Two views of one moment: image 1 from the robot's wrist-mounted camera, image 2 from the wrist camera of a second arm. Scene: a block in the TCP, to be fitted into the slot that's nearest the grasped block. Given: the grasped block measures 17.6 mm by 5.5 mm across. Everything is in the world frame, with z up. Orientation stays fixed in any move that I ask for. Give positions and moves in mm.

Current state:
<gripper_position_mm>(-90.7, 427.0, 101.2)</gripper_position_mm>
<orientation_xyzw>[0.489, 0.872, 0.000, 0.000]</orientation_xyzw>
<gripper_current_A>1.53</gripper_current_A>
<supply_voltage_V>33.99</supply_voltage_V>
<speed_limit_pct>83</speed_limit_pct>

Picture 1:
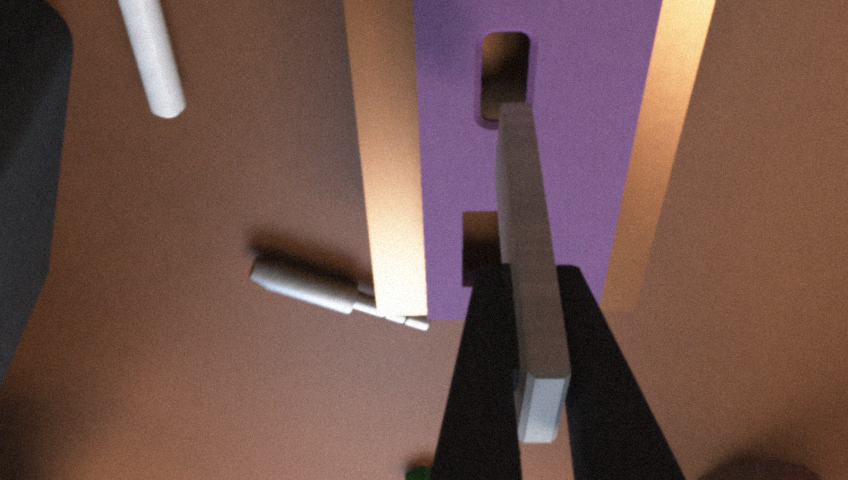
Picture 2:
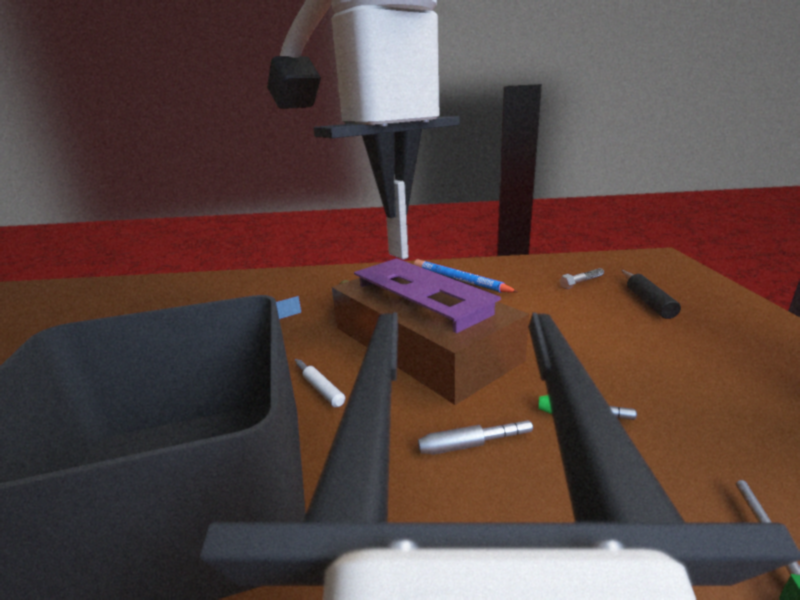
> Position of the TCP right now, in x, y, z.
(-90.7, 427.0, 101.2)
